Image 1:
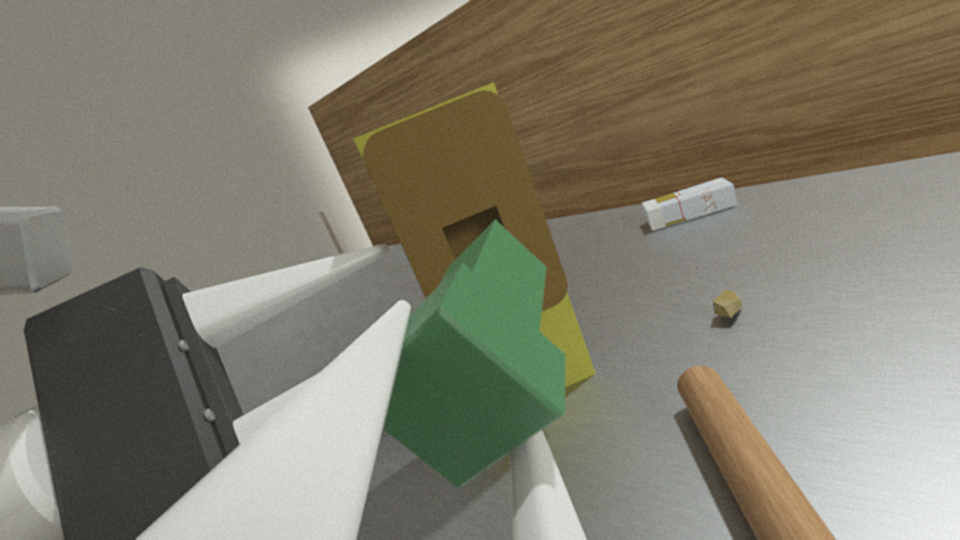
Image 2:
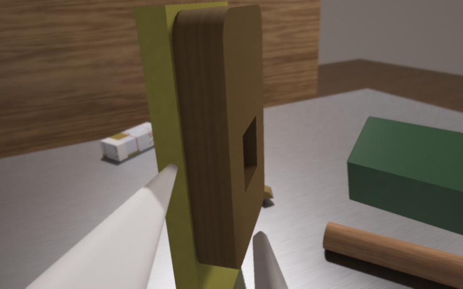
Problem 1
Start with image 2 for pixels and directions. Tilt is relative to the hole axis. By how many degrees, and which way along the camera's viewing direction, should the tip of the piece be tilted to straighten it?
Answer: 17.9° toward the camera
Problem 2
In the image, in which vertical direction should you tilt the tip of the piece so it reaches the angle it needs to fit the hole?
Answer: Down
